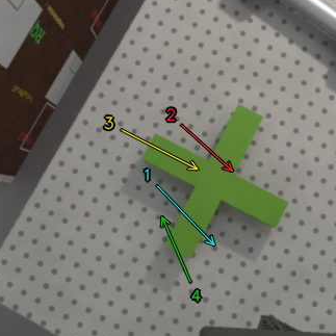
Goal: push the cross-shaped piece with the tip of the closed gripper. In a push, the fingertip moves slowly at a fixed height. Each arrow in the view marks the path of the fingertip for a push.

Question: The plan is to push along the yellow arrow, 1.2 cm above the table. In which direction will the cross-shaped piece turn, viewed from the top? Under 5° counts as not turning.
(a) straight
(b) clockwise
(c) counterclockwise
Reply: a
